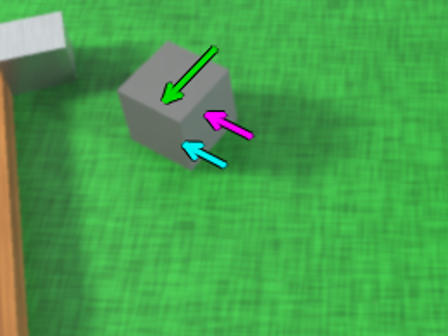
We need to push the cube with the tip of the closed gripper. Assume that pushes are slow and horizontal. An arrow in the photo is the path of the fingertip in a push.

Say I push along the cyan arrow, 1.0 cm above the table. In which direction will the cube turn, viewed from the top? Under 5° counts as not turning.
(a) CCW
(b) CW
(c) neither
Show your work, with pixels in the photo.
The push goes from (223, 165) to (185, 145).
In the photo, it goes mostly left.
The center of mass is at (179, 105). Projected to the push's height, it's at (182, 118).
The push's line passes below the center of mass.
Pushing left, below the center of mass, turns it clockwise.
Answer: b
